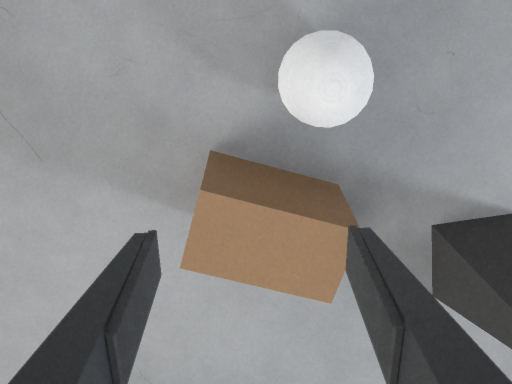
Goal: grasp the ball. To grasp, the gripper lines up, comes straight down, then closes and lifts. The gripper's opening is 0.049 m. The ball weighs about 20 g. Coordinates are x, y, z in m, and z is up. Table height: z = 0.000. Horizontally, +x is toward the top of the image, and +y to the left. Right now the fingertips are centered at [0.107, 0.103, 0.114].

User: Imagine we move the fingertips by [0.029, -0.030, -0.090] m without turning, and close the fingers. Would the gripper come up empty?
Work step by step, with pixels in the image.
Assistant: Open fingertips: [263, 82] and [380, 80]
Their height above the table: 0.024 m
Way in: clear.
The fingers overlap it by 0.016 m from their tips.
Width at the pads: 0.038 m
Once gripped, the pads press on it about 10° from head-on.
Weight: about 20 g
Center of mass: [325, 79], 0.001 m horizontally from the middle of where it's gripped
The pads can hold that.
Answer: No.
